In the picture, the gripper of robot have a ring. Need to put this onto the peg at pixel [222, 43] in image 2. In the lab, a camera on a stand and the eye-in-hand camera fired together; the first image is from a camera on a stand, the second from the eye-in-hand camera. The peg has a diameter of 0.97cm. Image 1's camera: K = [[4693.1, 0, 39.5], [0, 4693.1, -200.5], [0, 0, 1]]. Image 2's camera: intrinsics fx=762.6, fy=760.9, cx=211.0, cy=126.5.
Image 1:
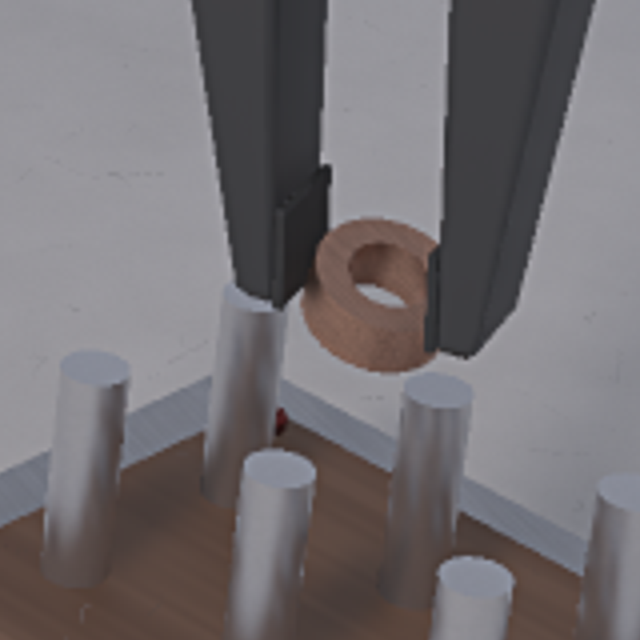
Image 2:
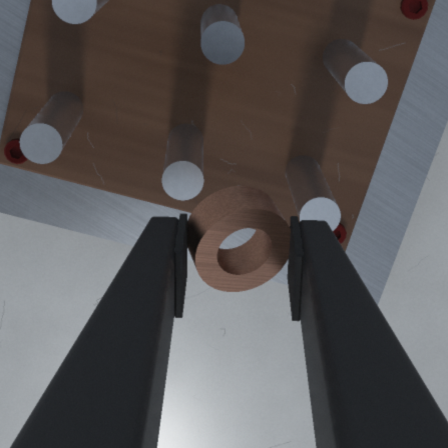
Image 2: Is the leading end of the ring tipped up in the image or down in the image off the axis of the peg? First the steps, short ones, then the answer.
Leading end at (231, 226)
10 mm back along its center line: (247, 257)
If it were straight, that would be at (233, 247)
The difference has a component of 10.7 px down in the image
At about 4.9 px/mm, that's 10.7 / 4.9 = 2.2 mm
Its rear end leans asin(2.2 / 10) = 13° that way, so its leading end points up in the image
Answer: up

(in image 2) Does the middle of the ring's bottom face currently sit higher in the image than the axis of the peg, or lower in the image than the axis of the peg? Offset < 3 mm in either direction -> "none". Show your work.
Leading end at (231, 226), peg at (222, 43)
Gap along the axis ≈ 26.5 mm
Pushed straight on, it lands at (227, 181)
Its miss has a component of 138.2 px down in the image
Scale that way ≈ 4.26 px/mm
Offset = 138.2 / 4.26 = 32.4 mm
Answer: lower

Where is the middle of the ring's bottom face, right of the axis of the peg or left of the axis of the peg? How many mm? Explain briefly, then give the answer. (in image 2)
Leading end at (231, 226), peg at (222, 43)
Gap along the axis ≈ 26.5 mm
Pushed straight on, it lands at (227, 181)
Its miss has a component of 5.4 px right
Scale that way ≈ 4.41 px/mm
Offset = 5.4 / 4.41 = 1.2 mm
Answer: right, 1.2 mm
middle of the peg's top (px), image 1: (439, 390)
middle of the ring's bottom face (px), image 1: (373, 317)
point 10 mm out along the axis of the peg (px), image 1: (447, 326)
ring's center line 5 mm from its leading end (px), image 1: (382, 291)
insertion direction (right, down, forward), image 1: [-0.09, 0.92, 0.39]
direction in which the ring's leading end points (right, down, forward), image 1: [-0.21, 0.73, 0.65]
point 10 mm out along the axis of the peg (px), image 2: (224, 50)
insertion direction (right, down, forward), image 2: [-0.01, -0.27, 0.96]
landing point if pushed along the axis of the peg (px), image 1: (349, 494)
